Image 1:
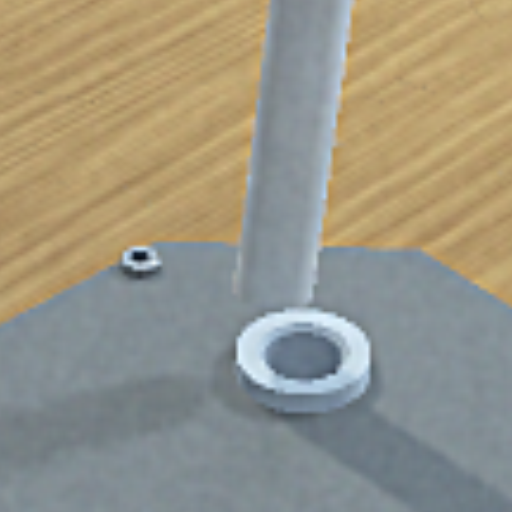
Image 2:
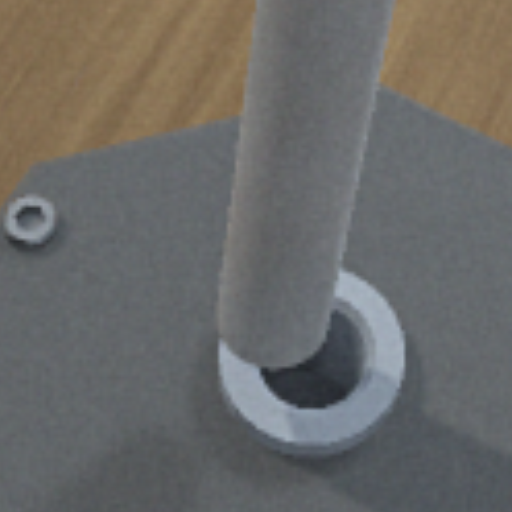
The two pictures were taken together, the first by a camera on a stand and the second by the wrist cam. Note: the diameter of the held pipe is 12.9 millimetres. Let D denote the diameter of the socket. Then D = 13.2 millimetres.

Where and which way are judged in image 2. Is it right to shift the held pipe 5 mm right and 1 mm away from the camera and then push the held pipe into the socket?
Not yet. Tilt the held pipe's top 9° towards the camera, pivoting on its tip. Then make that move, and push it straight in.
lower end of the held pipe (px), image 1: (273, 291)
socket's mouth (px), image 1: (303, 351)
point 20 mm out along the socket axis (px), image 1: (306, 254)
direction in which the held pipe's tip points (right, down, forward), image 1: [-0.11, 0.86, 0.50]
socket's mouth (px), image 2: (312, 352)
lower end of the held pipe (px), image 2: (272, 318)
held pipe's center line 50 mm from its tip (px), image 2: (319, 36)
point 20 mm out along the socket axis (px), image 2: (322, 282)
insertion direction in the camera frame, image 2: [-0.11, 0.61, 0.78]
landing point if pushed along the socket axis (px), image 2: (268, 357)
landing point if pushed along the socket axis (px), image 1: (271, 347)
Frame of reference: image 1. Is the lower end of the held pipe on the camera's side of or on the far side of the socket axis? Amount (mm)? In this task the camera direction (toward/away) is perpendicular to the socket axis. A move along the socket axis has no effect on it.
far side, 1 mm
